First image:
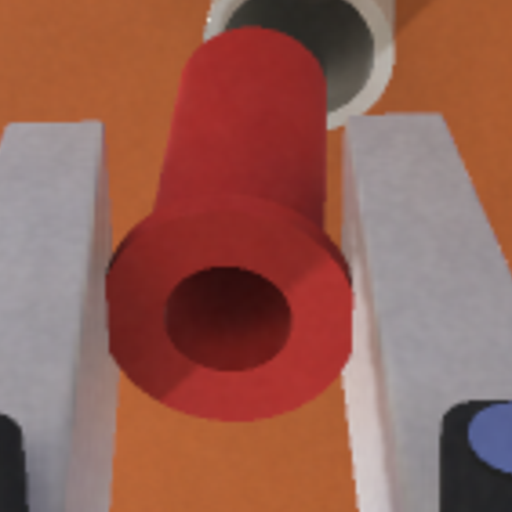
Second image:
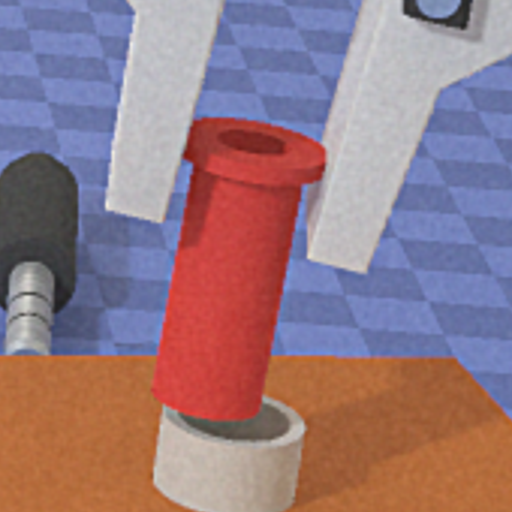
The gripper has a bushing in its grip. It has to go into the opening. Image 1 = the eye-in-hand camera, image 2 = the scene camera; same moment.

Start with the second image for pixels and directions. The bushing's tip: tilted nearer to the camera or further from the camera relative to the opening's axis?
nearer

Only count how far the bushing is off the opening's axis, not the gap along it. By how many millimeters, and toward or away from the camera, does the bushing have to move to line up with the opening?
2.6 mm away from the camera.

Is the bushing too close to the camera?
Yes.
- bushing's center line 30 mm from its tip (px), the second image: [252, 149]
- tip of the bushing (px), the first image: [253, 93]
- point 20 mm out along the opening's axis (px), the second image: [258, 255]
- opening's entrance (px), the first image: [297, 52]
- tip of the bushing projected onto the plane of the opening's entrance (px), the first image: [256, 76]
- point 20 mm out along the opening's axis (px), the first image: [280, 187]
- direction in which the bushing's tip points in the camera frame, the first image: [0.07, -0.41, 0.91]
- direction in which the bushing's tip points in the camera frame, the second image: [-0.11, 0.94, 0.31]
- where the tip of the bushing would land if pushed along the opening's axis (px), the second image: [202, 421]
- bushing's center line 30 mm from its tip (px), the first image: [228, 312]
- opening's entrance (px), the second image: [233, 417]

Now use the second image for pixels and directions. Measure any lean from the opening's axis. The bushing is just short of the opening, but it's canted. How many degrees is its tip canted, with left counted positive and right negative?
+2.0°
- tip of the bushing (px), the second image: [205, 398]
